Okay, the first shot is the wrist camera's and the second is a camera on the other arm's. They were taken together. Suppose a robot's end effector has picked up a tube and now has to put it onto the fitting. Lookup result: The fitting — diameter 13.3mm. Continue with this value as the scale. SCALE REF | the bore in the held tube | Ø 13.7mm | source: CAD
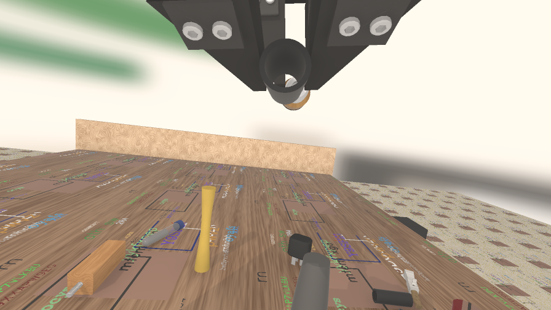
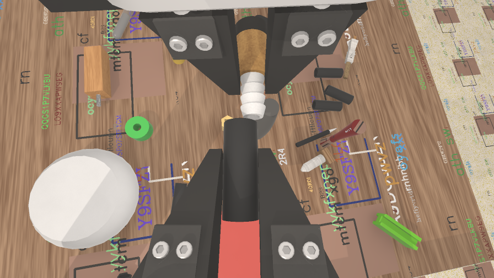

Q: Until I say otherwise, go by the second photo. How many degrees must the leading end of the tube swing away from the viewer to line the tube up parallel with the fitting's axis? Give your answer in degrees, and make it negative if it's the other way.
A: -0.3
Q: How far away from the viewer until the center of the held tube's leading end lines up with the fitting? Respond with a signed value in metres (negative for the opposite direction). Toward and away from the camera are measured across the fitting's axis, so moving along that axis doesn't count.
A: -0.0007
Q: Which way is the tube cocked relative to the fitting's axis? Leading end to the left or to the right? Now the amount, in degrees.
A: Right, 0.5 deg
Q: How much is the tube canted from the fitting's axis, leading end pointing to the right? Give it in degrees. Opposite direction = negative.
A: 0.5
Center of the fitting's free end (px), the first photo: (297, 87)
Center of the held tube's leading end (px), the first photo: (285, 87)
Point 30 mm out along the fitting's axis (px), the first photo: (301, 76)
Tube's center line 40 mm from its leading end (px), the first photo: (285, 70)
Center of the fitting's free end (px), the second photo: (253, 116)
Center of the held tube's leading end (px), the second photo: (240, 123)
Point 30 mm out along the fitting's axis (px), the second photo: (254, 175)
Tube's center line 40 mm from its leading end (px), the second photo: (240, 203)
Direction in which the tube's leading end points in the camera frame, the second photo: [0.00, -0.98, 0.21]
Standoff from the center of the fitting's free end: 0.0030 m
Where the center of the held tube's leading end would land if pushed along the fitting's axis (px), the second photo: (240, 117)
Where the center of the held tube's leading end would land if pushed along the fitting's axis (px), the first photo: (285, 88)
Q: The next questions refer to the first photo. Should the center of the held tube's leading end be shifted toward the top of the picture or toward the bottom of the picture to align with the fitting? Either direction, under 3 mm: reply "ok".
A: ok
